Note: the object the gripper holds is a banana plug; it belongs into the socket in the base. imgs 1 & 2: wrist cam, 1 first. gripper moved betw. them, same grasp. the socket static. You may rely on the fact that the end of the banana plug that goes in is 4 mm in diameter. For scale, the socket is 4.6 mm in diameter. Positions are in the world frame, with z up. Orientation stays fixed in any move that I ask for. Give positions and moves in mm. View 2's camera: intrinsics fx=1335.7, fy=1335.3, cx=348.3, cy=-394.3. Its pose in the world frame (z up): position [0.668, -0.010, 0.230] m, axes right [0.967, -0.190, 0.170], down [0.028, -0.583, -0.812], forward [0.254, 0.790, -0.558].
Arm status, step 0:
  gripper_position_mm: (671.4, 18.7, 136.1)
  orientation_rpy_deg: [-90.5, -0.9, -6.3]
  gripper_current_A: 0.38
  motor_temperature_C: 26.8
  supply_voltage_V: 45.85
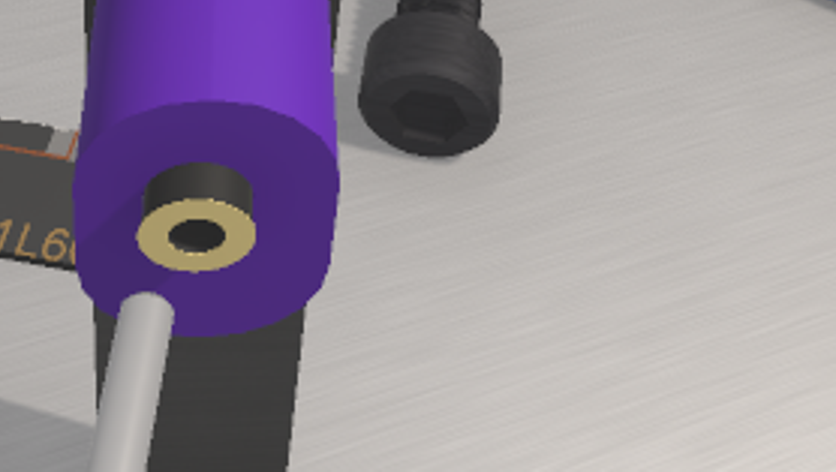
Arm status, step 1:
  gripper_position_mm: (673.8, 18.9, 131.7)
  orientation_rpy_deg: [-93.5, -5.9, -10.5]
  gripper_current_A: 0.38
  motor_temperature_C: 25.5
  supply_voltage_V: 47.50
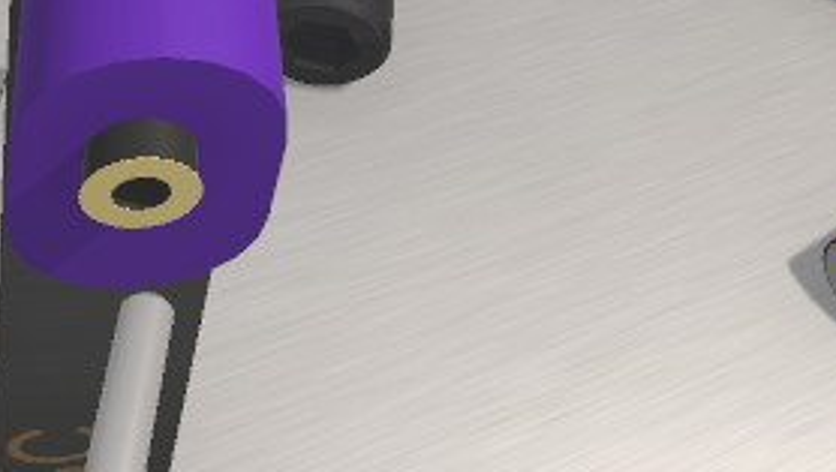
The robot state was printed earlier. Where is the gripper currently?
(673.8, 18.9, 131.7)
